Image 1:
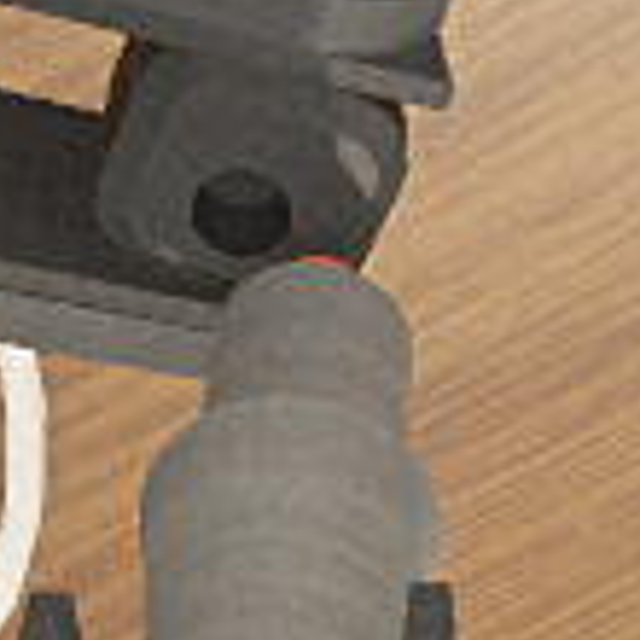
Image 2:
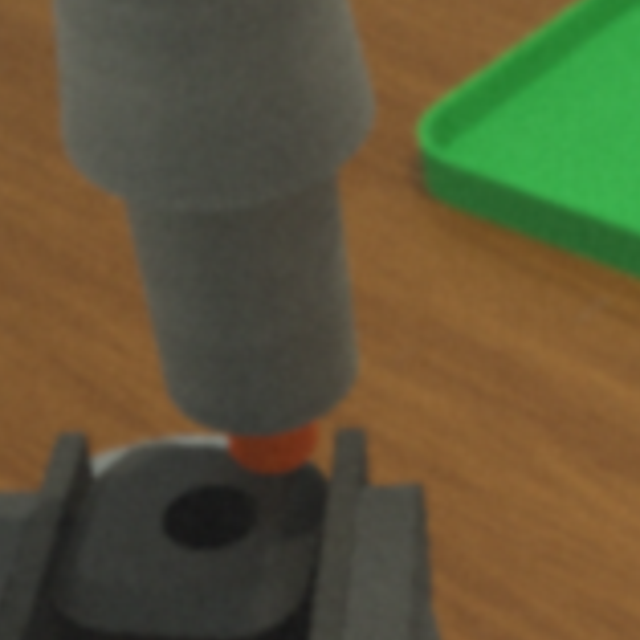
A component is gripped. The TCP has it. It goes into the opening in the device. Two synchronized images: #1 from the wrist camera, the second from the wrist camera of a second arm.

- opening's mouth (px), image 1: (241, 213)
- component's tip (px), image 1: (321, 294)
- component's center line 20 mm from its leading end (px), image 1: (300, 469)
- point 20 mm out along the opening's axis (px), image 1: (235, 388)
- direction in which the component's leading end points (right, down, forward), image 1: [-0.06, -0.65, 0.76]
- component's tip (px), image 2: (274, 442)
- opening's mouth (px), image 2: (210, 517)
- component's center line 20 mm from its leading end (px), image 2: (233, 196)
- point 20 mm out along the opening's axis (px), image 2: (157, 259)
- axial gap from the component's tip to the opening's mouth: 1 mm
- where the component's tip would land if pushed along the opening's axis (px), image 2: (276, 452)
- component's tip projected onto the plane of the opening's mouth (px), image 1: (321, 287)

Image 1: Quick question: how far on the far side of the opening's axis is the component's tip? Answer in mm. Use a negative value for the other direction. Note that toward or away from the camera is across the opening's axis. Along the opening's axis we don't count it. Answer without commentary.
5

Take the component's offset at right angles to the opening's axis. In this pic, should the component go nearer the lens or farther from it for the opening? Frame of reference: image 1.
Nearer

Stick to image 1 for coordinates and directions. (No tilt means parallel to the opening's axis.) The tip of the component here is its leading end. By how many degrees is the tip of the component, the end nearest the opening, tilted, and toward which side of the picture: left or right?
4° to the right

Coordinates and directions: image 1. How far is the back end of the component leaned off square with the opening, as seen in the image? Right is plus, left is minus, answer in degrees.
-4°

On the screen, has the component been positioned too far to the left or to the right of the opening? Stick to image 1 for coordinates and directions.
It has been positioned too far to the right.

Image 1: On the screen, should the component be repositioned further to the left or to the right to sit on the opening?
It should be repositioned further to the left.

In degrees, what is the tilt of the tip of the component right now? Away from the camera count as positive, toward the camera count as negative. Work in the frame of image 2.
+4°

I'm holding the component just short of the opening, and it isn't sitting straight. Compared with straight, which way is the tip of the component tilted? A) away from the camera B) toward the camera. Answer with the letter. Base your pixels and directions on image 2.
A

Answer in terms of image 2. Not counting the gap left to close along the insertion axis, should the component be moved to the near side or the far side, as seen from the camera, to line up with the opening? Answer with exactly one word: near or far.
near

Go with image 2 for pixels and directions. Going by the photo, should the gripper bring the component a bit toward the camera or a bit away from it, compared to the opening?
A bit toward the camera, 5 mm.
